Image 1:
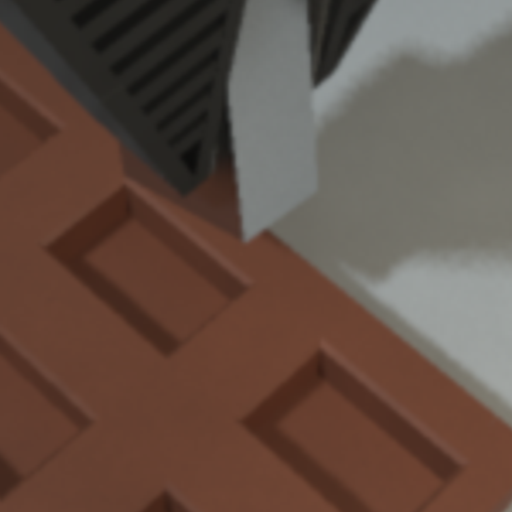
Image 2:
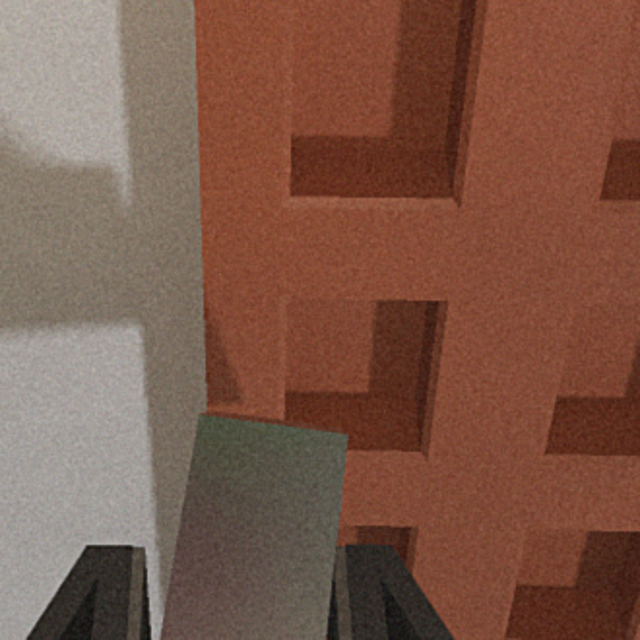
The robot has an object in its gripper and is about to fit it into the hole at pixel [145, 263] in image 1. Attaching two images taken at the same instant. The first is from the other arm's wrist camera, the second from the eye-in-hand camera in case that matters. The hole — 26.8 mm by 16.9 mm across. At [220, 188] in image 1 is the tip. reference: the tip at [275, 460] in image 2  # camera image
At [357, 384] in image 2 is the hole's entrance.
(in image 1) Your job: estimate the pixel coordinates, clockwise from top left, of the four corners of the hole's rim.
[44, 243], [124, 180], [247, 283], [167, 351]
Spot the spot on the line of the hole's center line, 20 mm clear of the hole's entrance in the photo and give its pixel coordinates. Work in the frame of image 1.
[141, 184]
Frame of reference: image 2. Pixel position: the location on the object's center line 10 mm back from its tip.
[262, 554]
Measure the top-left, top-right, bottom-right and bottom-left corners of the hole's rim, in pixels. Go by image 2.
[287, 303], [440, 306], [420, 457], [283, 454]
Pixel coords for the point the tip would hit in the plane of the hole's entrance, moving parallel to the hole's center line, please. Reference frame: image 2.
[275, 348]
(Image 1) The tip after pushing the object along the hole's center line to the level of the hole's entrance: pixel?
[218, 249]
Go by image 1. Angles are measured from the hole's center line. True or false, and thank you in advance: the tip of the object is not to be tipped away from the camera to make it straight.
False
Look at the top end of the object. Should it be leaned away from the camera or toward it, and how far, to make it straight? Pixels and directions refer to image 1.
Toward the camera, 17 degrees
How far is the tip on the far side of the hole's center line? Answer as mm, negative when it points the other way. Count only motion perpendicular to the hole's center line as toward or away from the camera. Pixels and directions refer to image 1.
+2.4
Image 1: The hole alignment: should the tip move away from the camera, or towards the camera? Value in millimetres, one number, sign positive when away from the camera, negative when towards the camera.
-2.4
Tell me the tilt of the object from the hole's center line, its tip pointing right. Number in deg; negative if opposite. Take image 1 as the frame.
+6
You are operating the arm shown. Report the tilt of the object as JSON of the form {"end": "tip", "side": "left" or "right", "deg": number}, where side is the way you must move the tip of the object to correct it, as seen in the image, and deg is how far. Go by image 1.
{"end": "tip", "side": "left", "deg": 6}
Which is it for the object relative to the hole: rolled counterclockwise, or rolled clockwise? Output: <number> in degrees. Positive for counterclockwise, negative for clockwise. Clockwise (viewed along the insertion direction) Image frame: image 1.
0
